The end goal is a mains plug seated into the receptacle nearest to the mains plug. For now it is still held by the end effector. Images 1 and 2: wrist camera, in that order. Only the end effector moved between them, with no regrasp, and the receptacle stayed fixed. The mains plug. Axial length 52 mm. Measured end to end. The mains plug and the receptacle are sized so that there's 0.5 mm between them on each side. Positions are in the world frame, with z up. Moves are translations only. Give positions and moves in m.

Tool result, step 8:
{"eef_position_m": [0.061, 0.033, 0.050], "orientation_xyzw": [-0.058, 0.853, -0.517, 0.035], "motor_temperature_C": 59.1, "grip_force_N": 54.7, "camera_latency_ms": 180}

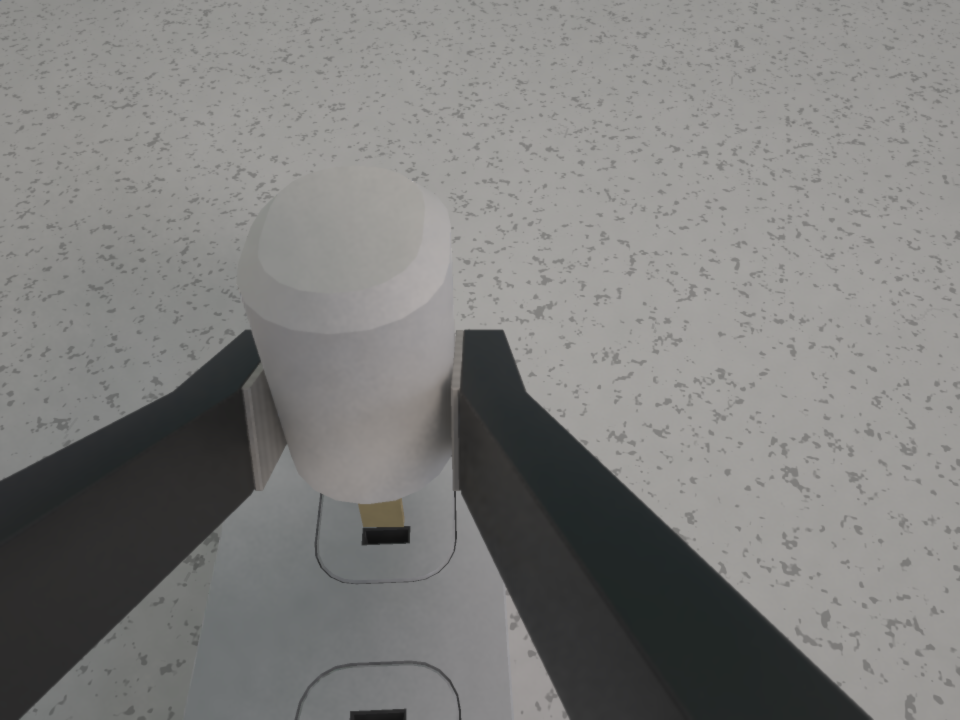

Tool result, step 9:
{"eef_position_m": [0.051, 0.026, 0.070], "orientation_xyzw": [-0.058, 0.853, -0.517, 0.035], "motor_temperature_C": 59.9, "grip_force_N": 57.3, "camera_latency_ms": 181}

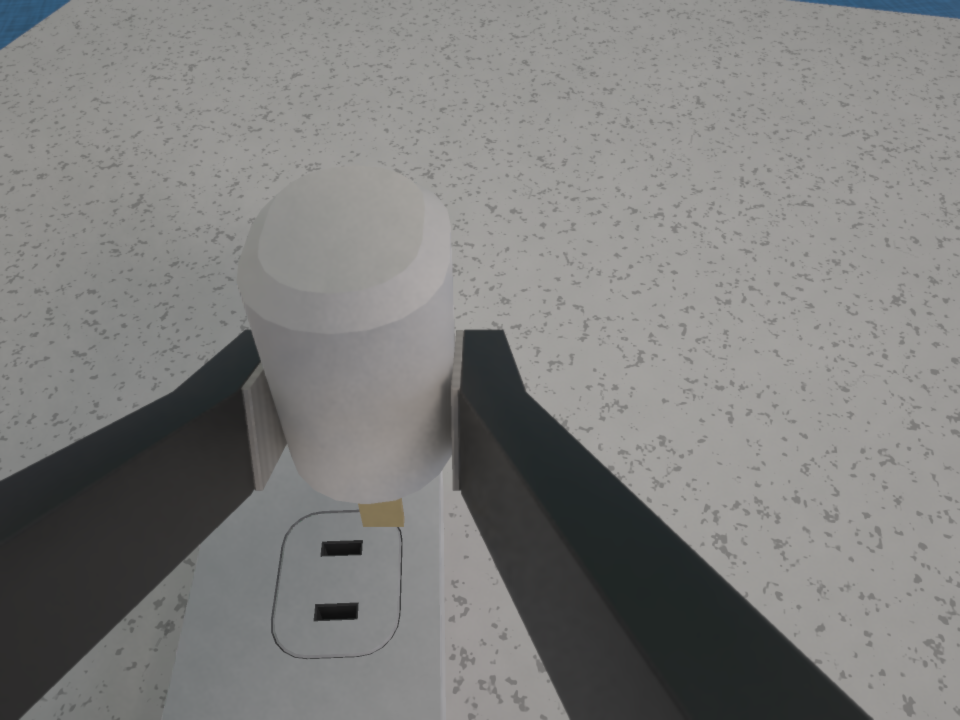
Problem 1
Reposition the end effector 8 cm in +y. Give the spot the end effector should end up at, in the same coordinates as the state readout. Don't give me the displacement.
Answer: [0.051, 0.106, 0.070]
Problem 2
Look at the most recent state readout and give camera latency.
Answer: 181 ms
